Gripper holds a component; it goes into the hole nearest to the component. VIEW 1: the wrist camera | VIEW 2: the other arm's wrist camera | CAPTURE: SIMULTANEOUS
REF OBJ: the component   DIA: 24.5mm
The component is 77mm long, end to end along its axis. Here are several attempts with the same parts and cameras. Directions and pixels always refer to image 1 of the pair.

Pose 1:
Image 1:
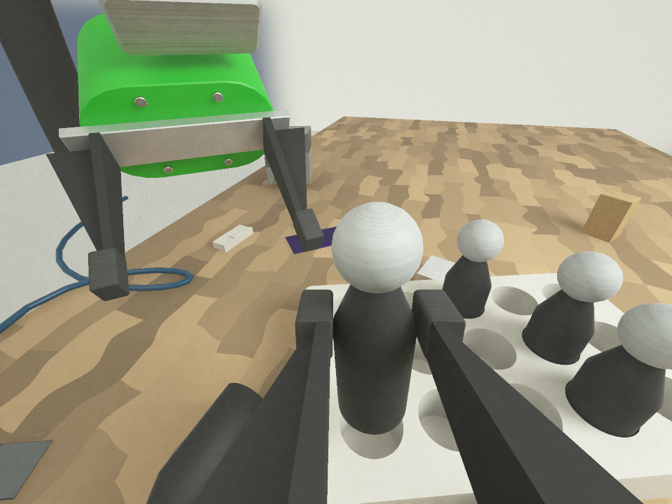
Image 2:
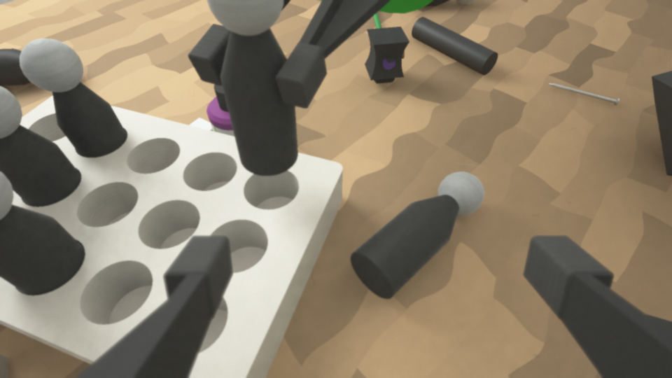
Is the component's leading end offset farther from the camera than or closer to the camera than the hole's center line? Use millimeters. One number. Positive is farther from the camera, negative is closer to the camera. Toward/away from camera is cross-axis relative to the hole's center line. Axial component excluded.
-1.9

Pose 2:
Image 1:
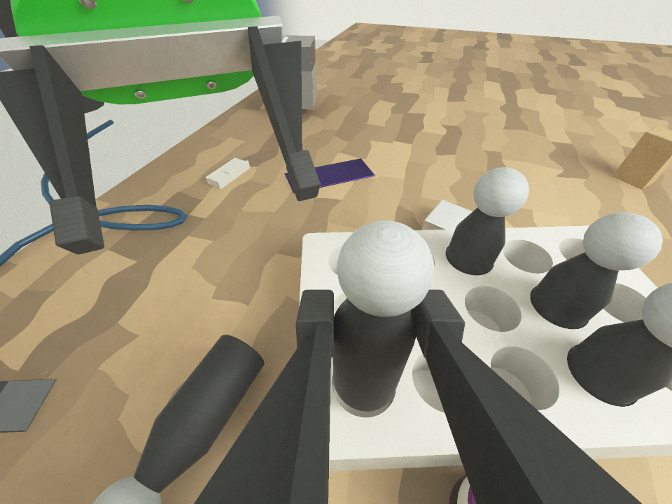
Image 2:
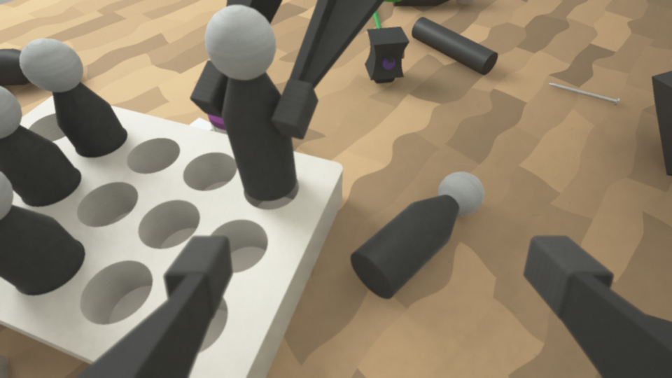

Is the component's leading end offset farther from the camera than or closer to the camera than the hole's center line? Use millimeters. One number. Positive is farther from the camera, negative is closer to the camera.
0.0

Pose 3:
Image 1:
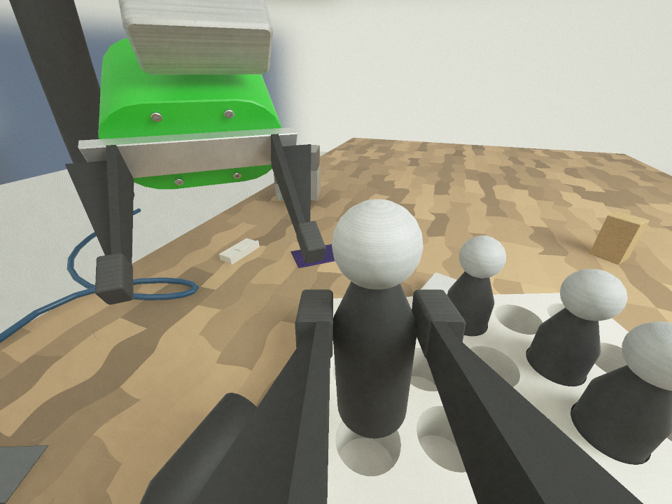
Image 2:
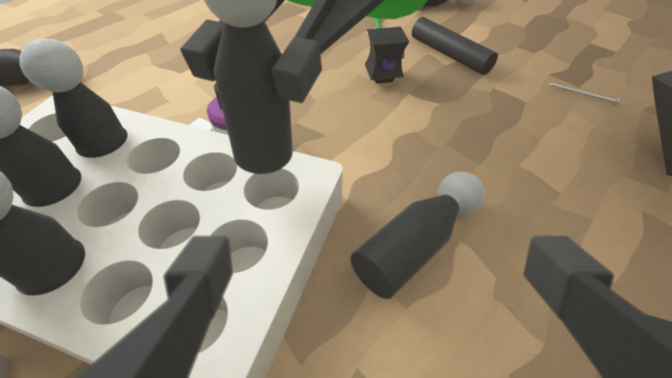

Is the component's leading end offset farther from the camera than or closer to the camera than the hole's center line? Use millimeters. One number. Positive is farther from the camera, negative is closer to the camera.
0.4
